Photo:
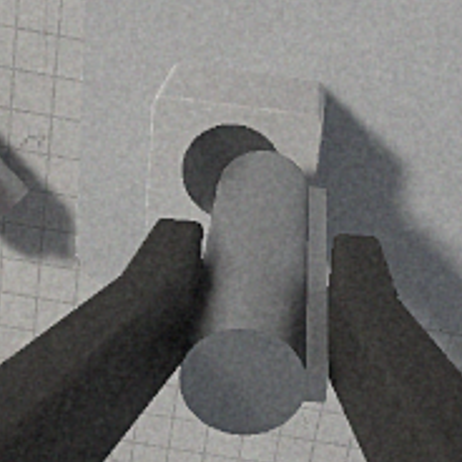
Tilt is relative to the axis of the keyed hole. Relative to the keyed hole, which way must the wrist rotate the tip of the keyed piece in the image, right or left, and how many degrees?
Right, 1.6 degrees
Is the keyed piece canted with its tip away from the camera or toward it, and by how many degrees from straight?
Tip toward the camera, 3.8°
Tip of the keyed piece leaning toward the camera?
Yes
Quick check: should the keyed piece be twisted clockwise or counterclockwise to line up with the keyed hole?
clockwise
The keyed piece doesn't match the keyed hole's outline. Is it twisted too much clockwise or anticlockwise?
anticlockwise
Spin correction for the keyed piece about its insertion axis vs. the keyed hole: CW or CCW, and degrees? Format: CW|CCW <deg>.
CW 2.3
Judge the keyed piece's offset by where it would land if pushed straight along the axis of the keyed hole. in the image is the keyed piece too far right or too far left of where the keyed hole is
too far right
